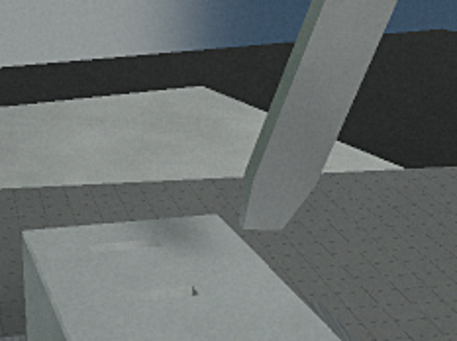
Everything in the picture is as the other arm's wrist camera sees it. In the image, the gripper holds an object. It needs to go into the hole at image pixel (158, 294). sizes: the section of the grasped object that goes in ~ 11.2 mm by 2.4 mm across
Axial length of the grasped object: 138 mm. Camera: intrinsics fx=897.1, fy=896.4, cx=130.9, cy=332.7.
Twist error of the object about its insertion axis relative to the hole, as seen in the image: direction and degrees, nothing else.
counterclockwise 12°

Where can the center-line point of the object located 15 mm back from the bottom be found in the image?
(299, 133)

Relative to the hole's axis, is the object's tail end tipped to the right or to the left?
right

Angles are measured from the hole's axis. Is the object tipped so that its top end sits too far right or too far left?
right

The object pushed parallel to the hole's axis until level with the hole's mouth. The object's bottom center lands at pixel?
(254, 301)

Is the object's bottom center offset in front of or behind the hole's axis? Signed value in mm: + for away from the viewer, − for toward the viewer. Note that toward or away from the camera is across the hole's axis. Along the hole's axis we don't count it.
-0.7

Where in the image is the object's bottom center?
(260, 227)

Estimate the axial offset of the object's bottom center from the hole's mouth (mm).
11.8

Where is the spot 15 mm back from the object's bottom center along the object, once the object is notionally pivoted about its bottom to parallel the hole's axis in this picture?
(268, 125)

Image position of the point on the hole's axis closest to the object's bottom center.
(159, 221)
